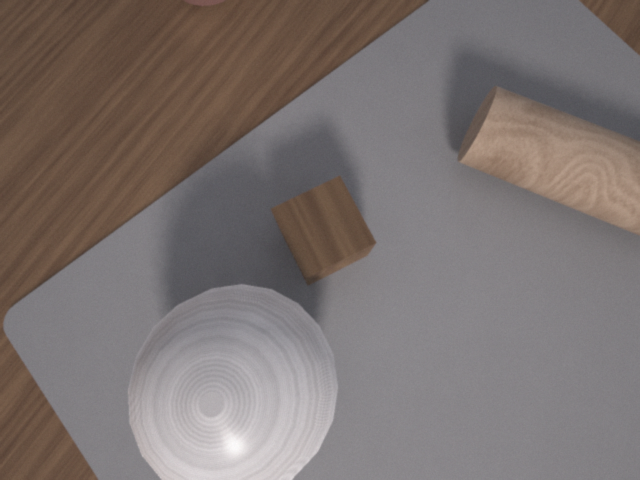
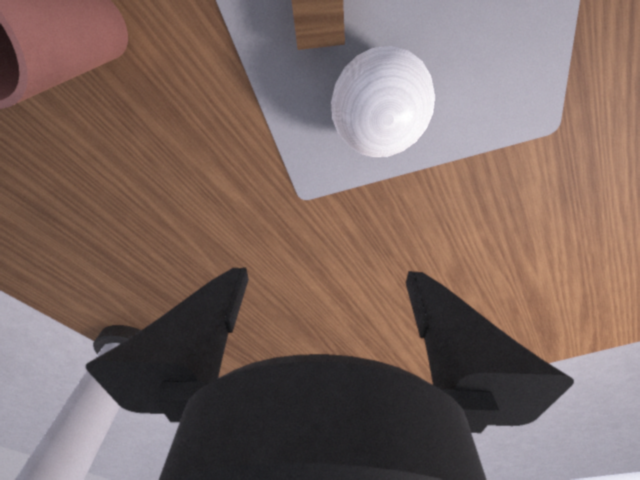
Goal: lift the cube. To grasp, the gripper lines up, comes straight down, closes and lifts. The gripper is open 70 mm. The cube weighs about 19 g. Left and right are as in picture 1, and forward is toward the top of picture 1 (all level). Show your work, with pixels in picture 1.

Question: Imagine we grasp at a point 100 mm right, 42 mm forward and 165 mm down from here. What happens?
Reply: Open fingertips: (339, 164) and (397, 302)
Their height above the table: 7 mm
Way in: clear.
The fingers overlap it by 24 mm from their tips.
They only catch its edge, so the first finger pushes it aside.
Answer: A finger catches its edge, and pushes it aside.
